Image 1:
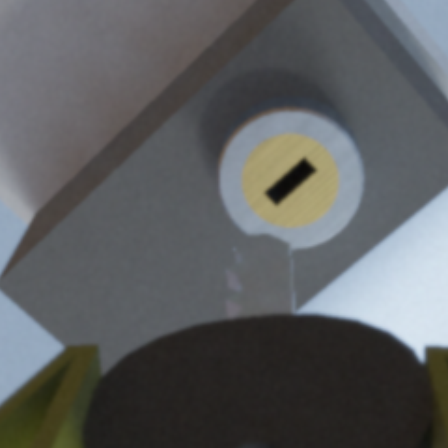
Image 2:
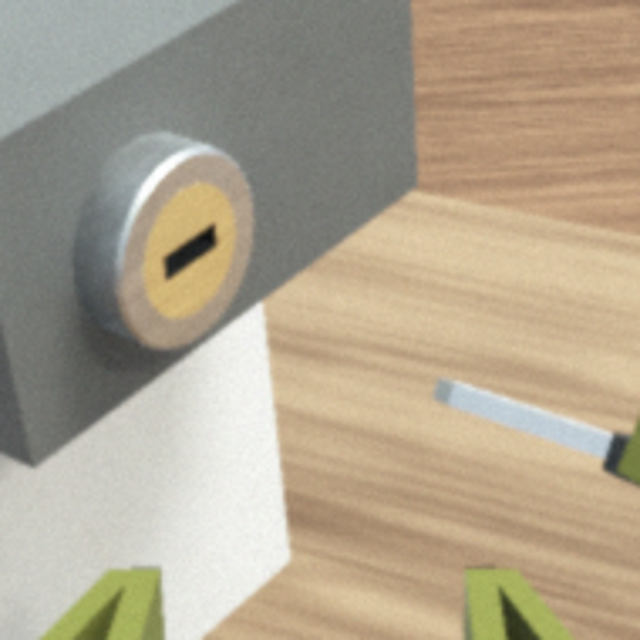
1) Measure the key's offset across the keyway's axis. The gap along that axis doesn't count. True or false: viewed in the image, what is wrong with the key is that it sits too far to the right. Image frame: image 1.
False
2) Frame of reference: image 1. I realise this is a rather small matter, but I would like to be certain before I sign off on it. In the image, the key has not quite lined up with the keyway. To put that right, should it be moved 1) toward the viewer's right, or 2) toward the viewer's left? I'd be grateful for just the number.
1
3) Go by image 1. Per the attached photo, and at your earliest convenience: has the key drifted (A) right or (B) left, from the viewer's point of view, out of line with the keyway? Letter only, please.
B
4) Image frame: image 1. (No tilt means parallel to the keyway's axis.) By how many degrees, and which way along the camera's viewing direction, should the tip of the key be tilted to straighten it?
2° away from the camera
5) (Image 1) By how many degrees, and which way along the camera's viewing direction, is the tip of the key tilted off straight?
2° toward the camera
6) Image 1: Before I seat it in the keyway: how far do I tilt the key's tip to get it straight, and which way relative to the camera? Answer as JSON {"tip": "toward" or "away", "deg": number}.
{"tip": "away", "deg": 2}
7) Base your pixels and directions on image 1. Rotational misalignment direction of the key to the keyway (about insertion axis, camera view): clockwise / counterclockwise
clockwise
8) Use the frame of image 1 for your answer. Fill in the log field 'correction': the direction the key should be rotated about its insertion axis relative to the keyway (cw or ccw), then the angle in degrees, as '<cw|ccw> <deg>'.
ccw 37
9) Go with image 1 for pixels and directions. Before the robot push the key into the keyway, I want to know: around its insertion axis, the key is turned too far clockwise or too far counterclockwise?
Too far clockwise
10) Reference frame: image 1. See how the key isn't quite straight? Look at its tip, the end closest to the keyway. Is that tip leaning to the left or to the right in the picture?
Left
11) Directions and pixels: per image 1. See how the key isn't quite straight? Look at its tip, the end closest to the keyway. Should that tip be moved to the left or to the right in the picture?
Right
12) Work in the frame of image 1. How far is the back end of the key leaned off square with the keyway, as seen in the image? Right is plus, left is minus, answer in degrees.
2°
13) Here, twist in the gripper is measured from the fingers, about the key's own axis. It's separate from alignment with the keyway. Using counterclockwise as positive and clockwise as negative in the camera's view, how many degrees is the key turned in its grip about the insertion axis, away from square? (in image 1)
+5°
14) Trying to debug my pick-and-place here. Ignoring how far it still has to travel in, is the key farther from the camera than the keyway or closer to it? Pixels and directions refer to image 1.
Closer
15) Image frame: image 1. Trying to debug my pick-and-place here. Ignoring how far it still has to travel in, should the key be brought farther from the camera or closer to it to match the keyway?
Farther
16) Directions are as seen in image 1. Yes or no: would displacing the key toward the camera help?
No
